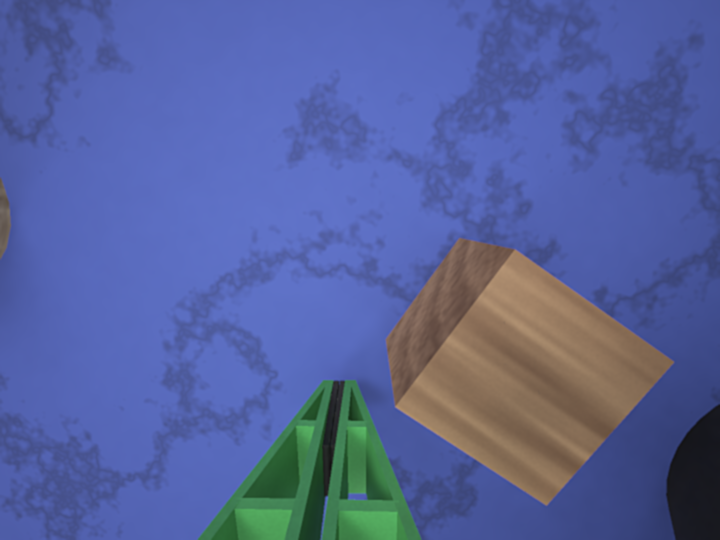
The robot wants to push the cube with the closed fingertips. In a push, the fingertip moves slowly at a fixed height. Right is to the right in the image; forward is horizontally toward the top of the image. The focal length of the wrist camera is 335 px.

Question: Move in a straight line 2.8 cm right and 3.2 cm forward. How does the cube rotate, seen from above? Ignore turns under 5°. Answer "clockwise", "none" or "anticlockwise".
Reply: clockwise
